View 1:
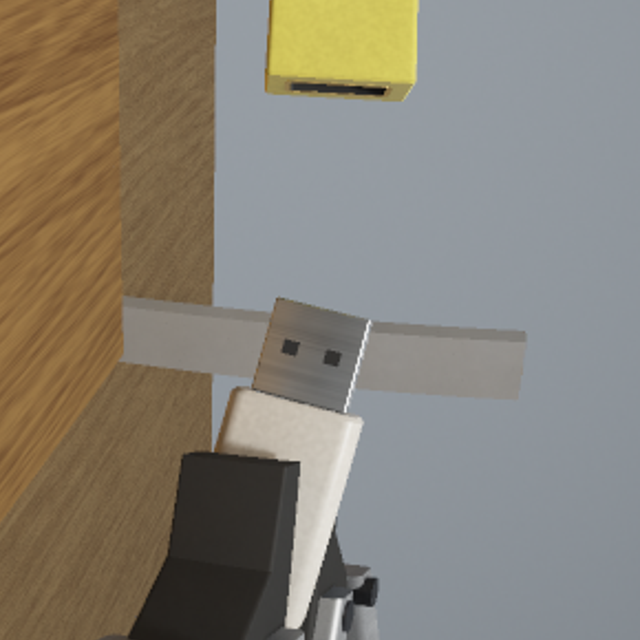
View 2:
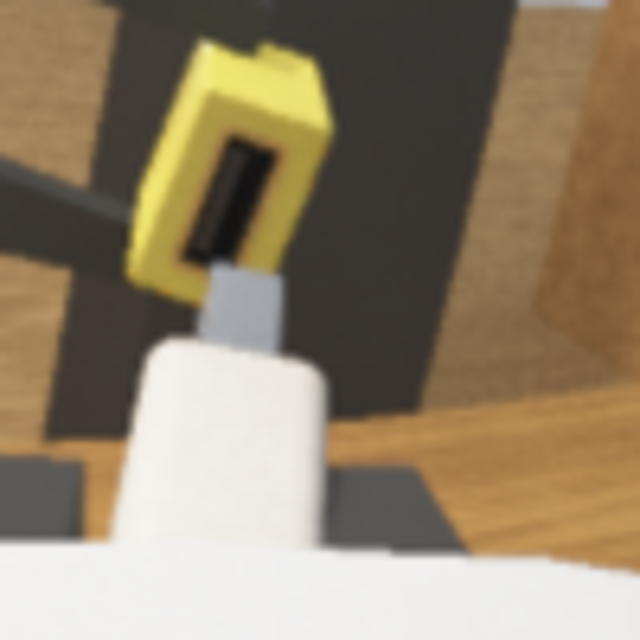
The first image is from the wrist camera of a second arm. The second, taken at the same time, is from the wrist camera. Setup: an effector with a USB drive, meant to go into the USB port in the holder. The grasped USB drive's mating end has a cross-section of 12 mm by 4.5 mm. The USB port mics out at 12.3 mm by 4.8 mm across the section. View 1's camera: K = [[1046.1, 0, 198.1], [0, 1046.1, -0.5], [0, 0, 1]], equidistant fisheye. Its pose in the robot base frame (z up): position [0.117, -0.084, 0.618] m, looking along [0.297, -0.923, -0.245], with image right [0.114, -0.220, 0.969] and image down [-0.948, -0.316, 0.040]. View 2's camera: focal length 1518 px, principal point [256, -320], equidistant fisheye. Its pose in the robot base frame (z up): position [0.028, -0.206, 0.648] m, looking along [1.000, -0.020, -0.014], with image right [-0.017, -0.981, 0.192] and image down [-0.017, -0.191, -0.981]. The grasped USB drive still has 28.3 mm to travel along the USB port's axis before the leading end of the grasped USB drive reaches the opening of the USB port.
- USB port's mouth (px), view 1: [337, 89]
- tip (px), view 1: [325, 309]
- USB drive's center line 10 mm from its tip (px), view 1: [303, 386]
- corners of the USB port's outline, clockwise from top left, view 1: [291, 81], [387, 87], [382, 95], [289, 90]
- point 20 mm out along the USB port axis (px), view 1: [329, 243]
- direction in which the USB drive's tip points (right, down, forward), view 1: [0.27, -0.92, 0.29]
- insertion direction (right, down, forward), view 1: [0.08, -0.95, 0.31]
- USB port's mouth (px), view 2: [229, 206]
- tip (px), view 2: [230, 342]
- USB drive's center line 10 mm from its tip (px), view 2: [220, 433]
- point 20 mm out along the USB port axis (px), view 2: [231, 296]
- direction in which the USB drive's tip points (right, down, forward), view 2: [0.05, -0.16, 0.99]
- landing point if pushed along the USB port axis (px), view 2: [227, 206]
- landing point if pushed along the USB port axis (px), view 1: [337, 88]
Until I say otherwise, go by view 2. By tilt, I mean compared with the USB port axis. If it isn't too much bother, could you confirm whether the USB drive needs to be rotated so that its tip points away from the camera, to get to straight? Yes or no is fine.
Yes
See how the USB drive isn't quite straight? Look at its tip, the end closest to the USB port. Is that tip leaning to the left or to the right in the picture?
Right
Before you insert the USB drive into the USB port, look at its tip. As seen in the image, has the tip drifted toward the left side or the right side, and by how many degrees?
The right side, 4 degrees
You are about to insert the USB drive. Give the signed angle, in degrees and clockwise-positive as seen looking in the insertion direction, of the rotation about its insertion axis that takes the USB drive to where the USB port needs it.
+9°
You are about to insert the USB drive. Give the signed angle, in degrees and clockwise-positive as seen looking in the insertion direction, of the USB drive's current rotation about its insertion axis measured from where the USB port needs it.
-9°
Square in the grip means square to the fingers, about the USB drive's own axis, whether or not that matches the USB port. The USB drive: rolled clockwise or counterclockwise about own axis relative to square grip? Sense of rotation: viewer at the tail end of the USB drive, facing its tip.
clockwise
